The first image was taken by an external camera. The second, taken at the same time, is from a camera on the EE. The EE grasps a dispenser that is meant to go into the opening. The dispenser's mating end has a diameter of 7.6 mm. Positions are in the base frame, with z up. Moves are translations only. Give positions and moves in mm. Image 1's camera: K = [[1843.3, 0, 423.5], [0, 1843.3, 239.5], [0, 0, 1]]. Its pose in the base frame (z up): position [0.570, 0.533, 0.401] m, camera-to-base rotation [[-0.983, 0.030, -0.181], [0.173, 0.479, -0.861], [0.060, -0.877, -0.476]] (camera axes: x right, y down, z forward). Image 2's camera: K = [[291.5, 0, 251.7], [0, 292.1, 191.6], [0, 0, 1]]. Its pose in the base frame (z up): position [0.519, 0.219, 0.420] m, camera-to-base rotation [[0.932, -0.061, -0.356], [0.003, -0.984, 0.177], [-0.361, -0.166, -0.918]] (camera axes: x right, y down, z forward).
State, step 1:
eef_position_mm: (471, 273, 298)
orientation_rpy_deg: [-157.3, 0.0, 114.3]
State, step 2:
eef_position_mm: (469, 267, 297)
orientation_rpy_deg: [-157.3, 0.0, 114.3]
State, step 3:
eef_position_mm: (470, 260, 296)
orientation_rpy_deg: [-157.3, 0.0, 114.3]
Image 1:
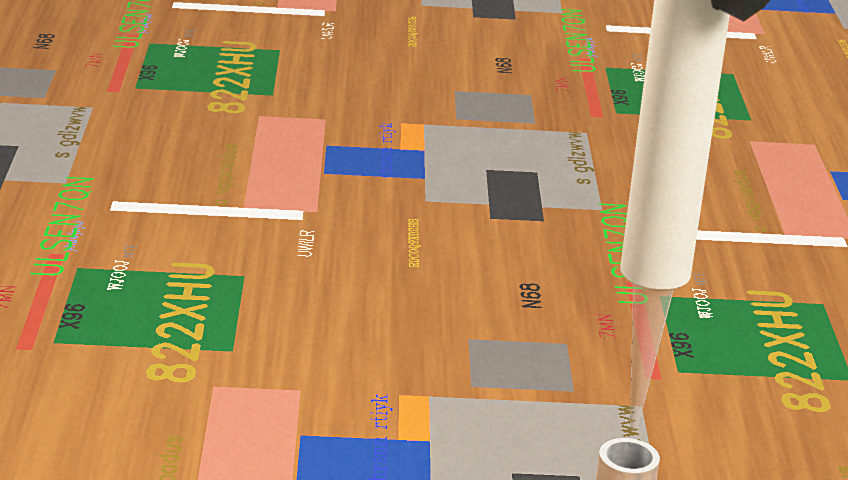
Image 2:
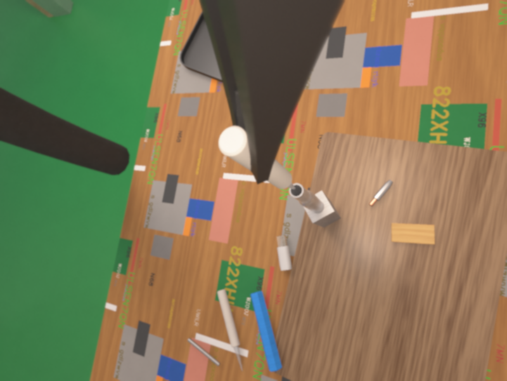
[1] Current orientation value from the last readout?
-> [-157.3, 0.0, 114.3]

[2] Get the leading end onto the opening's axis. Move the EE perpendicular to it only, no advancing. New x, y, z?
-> (470, 260, 296)
